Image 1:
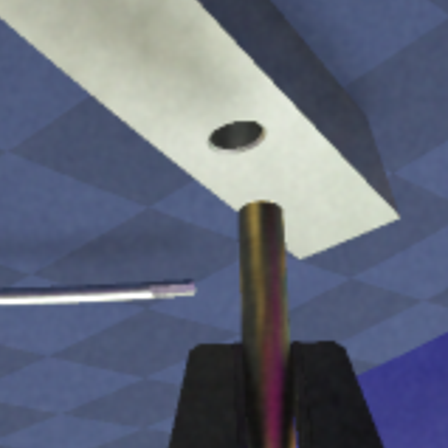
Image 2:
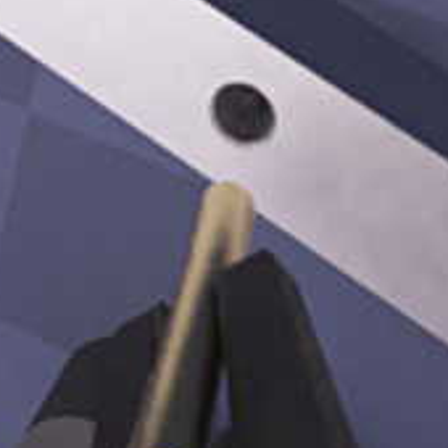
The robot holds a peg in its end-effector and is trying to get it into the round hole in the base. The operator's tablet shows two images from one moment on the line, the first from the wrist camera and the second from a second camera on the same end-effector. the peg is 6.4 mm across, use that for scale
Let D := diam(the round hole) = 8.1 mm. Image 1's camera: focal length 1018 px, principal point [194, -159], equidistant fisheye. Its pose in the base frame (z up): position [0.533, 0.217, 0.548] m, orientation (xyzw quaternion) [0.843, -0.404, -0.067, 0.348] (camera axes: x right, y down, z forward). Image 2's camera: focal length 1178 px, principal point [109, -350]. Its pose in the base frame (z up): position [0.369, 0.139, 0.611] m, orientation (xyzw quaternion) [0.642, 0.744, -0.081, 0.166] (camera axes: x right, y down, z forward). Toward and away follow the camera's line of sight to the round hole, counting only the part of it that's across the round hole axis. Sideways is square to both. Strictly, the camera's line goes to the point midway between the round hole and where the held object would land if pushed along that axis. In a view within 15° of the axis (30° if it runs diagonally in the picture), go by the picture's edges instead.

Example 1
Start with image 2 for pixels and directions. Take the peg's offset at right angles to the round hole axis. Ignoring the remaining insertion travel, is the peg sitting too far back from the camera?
Yes.
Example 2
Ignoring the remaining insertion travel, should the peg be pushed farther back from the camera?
No.
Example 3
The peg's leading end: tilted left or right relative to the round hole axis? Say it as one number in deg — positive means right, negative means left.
-5
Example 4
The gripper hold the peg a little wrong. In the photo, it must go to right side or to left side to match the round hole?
Left side
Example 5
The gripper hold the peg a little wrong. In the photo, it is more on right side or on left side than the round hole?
Right side
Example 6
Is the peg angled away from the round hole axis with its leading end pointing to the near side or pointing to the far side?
far side
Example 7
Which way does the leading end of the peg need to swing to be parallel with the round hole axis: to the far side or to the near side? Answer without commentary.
near side
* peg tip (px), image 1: [260, 210]
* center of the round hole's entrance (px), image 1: [237, 137]
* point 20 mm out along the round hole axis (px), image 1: [264, 252]
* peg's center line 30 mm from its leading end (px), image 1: [268, 411]
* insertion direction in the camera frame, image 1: [-0.17, -0.64, 0.75]
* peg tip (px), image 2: [228, 206]
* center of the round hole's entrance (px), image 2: [242, 115]
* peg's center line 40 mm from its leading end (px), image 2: [175, 424]
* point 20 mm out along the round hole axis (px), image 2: [199, 194]
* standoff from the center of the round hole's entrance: 15.3 mm
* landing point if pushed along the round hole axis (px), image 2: [258, 144]
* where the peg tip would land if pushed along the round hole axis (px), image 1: [239, 122]
